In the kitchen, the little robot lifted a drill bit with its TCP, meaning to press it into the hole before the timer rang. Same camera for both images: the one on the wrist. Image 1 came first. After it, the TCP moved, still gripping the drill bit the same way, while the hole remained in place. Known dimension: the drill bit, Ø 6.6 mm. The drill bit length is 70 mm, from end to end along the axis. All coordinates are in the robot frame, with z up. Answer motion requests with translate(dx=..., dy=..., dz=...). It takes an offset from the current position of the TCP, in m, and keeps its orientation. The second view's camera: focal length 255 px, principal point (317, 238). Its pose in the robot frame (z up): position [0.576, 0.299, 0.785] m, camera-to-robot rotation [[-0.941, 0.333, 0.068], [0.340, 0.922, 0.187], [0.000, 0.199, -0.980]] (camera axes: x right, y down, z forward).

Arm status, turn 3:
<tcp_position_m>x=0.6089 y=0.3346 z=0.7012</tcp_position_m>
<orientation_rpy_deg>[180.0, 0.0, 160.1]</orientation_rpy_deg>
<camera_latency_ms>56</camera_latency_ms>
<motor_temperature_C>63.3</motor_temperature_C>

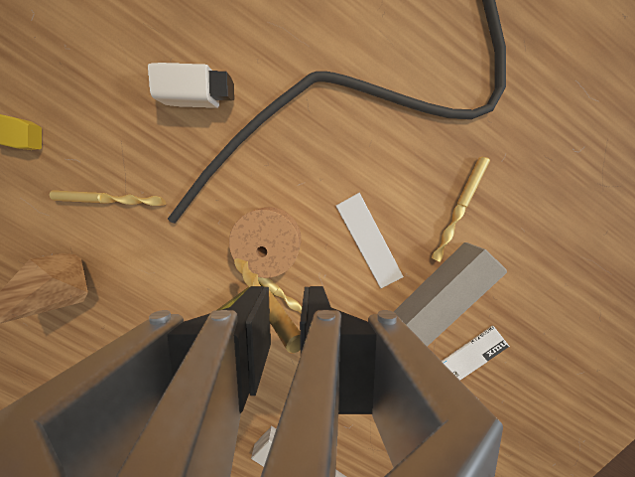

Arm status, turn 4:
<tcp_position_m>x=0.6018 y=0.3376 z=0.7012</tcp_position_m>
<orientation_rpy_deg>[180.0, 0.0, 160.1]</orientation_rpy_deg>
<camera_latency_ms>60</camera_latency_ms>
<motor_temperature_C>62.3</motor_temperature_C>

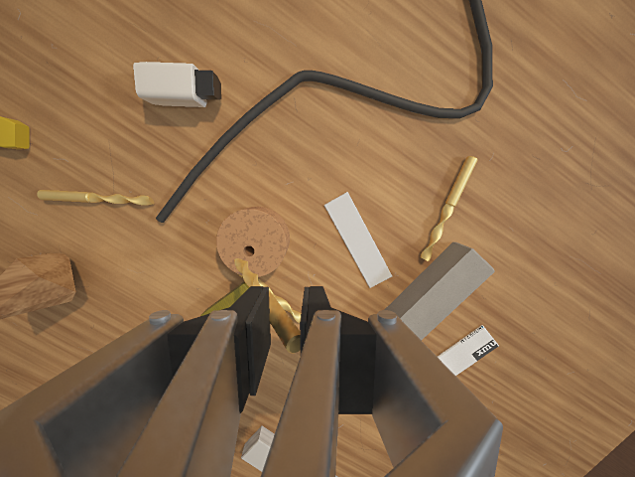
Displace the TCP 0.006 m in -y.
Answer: translate(dx=0.0000, dy=-0.0060, dz=0.0000)
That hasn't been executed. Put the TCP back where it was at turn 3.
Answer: translate(dx=0.0071, dy=-0.0030, dz=0.0000)
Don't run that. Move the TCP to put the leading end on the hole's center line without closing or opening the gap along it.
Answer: translate(dx=-0.0003, dy=-0.0009, dz=0.0000)
